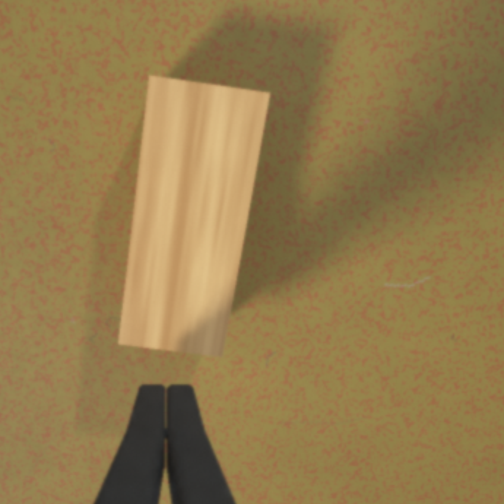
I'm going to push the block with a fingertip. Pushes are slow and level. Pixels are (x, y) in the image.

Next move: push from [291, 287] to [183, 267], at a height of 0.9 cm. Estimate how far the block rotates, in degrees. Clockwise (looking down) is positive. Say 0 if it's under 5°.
30
